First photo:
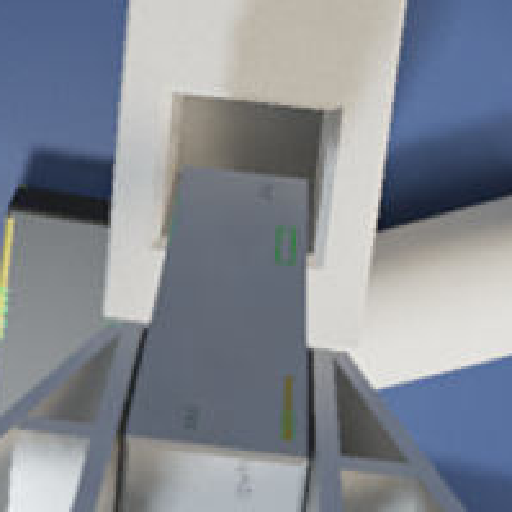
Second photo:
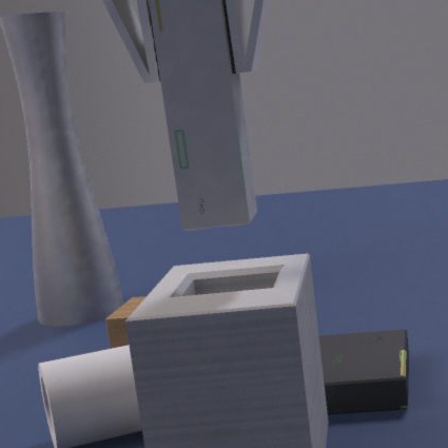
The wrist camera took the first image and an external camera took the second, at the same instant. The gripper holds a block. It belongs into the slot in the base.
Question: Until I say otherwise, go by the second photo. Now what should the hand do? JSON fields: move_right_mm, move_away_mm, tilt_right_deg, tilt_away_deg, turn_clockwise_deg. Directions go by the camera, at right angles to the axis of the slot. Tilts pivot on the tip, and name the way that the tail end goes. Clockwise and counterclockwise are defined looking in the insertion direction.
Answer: {"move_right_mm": 0.2, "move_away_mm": -0.2, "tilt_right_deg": 0, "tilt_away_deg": 0, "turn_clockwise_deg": 0}
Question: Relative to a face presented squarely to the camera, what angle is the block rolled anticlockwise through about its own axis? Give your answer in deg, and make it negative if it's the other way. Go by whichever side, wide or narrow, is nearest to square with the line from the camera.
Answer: -10
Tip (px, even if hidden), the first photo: (239, 227)
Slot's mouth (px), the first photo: (243, 178)
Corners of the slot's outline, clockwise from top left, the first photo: (171, 95), (332, 114), (314, 259), (158, 241)
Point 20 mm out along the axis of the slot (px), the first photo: (234, 249)
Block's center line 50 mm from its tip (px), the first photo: (211, 490)
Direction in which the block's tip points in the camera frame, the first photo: [0.07, -0.23, 0.97]
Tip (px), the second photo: (221, 222)
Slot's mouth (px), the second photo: (229, 280)
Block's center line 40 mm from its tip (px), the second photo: (196, 43)
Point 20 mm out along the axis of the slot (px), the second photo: (218, 194)
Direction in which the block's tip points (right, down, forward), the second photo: [0.10, 0.97, 0.23]
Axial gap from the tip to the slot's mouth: 13.7 mm
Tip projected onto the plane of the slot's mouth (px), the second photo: (228, 280)
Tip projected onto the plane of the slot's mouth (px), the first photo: (245, 180)
